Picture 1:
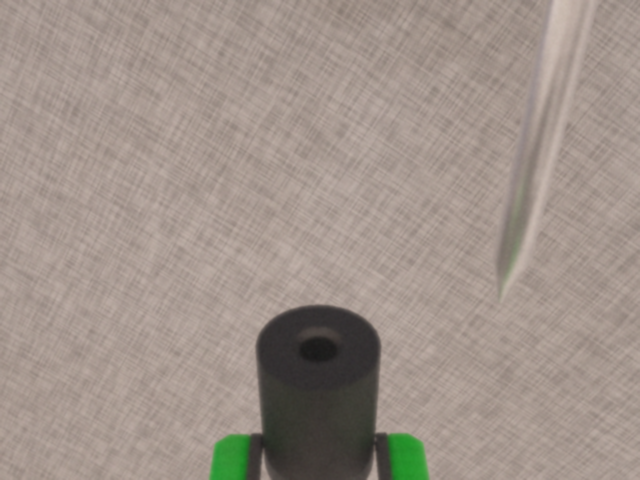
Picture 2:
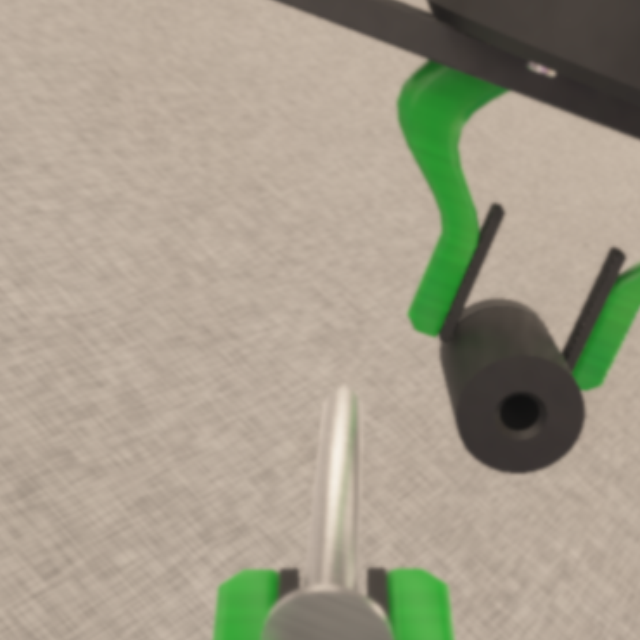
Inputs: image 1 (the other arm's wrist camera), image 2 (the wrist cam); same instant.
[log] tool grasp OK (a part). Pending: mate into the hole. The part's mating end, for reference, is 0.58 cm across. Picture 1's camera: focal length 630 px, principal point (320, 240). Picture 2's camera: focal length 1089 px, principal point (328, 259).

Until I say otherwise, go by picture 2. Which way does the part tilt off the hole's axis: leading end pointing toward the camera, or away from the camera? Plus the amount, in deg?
away, 1°

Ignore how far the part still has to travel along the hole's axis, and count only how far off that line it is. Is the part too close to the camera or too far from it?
Too close

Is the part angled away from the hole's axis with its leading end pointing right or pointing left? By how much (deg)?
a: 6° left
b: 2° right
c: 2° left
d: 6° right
b
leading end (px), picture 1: (500, 301)
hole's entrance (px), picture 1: (318, 344)
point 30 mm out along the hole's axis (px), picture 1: (317, 180)
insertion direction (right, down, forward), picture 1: [0.00, 0.84, 0.55]
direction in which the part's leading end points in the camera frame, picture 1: [-0.04, 0.84, 0.54]
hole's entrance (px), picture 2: (520, 415)
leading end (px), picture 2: (344, 385)
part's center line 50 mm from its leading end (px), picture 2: (331, 573)
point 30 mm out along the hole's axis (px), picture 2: (558, 513)
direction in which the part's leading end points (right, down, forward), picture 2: [0.04, -0.29, 0.96]
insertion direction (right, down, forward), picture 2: [0.00, -0.29, 0.96]
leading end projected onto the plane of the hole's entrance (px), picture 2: (344, 366)
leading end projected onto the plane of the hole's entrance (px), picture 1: (493, 335)
